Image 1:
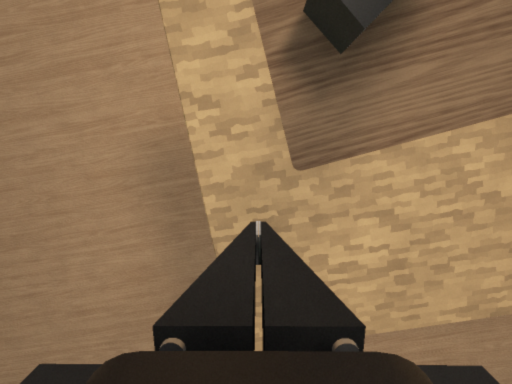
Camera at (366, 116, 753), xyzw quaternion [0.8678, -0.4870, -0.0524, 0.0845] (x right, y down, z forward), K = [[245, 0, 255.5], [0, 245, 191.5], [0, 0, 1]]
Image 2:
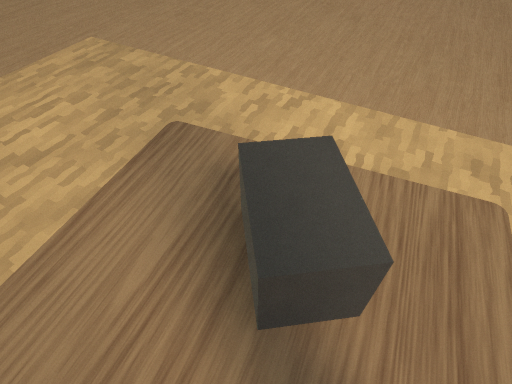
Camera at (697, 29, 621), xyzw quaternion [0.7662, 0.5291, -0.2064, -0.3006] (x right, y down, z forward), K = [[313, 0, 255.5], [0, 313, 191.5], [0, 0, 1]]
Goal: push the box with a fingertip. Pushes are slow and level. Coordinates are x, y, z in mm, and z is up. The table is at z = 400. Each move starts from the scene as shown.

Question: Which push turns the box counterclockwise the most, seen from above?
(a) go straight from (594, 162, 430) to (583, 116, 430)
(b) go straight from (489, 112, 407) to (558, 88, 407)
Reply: (b)
